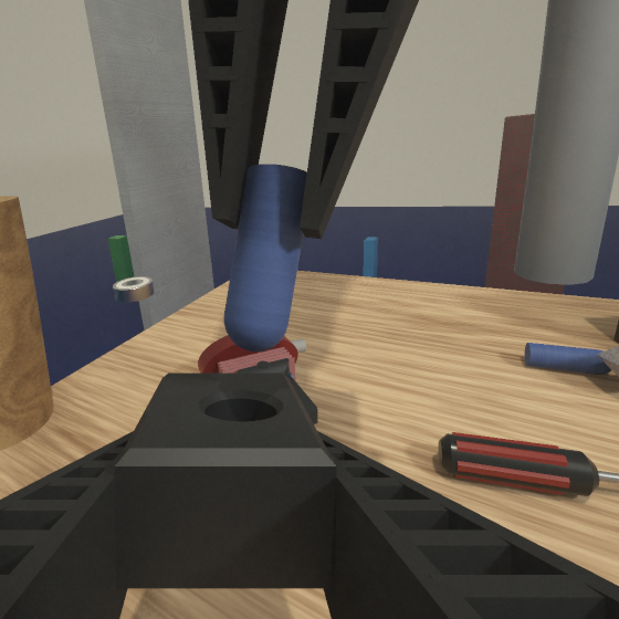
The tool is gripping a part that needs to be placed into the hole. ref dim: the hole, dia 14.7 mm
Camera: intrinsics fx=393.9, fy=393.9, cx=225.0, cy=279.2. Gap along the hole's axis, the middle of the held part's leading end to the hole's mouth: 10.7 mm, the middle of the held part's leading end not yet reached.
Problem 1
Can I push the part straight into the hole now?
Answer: Not yet. Swing the part's tail end 9° left, pivoting on its tip. Shift the part 2.1 mm left and 2.2 mm towards the camera. Then slide it straight in.

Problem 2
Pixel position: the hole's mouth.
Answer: x=240, y=404

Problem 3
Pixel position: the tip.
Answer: x=250, y=350

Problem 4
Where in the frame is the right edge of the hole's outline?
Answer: x=276, y=404

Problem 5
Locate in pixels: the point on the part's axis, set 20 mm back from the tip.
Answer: x=266, y=255

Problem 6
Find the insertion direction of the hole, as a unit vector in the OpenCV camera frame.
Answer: [0.00, 1.00, 0.05]

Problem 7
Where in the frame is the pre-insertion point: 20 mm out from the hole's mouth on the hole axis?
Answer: x=240, y=307

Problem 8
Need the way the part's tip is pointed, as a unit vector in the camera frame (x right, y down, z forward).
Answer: [-0.16, 0.99, 0.02]

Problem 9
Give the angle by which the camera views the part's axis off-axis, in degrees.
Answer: 79

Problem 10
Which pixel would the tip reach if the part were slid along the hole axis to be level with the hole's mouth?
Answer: x=250, y=400

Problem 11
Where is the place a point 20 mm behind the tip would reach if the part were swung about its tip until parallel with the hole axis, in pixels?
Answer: x=251, y=254
